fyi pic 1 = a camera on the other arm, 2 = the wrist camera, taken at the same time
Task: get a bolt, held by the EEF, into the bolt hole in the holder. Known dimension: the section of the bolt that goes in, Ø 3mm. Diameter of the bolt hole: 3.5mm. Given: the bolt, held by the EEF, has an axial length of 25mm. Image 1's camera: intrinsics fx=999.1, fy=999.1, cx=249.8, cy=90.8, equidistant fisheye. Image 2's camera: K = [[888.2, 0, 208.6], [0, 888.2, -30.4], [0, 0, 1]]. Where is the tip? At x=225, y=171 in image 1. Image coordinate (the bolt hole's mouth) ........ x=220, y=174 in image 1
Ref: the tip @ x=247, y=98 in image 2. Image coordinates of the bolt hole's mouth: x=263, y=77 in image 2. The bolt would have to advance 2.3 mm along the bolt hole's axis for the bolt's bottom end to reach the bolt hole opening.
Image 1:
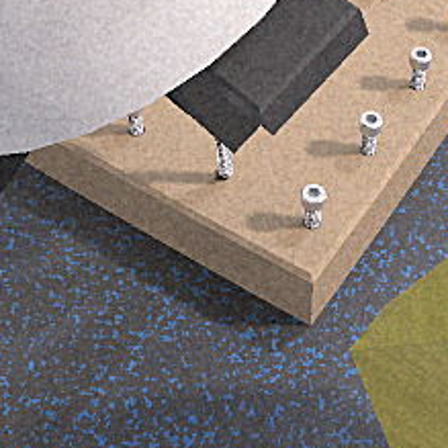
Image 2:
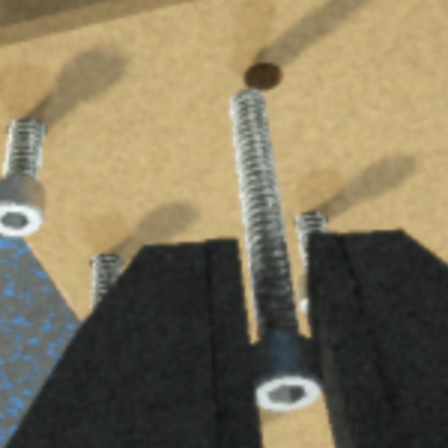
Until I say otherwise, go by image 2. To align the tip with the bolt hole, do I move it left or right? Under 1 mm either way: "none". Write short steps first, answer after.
Tip at x=247, y=98, bolt hole at x=263, y=77
Gap along the axis ≈ 2.3 mm
Pushed straight in, it lands at x=245, y=79
Its miss has a component of 18.2 px left
Scale that way ≈ 11.59 px/mm
Offset = 18.2 / 11.59 = 1.6 mm
Answer: Right
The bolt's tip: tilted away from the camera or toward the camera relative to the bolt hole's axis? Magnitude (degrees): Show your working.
If it were straight, the bolt would be seen about 47° from end-on
It's seen about 46° from end-on
Its tail end leans 47 - 46 = 1° toward the camera, so its tip points away from the camera
Answer: 1° away
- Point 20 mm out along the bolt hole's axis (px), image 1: x=215, y=108
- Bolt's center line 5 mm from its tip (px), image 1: x=224, y=155
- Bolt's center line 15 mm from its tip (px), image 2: x=267, y=252
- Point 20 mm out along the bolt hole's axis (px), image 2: x=292, y=285
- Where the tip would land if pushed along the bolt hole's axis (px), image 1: x=226, y=178
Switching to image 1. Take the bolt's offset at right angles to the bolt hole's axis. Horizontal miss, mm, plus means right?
1.1 mm
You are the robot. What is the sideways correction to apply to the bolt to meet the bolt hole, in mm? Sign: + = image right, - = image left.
-1.1 mm
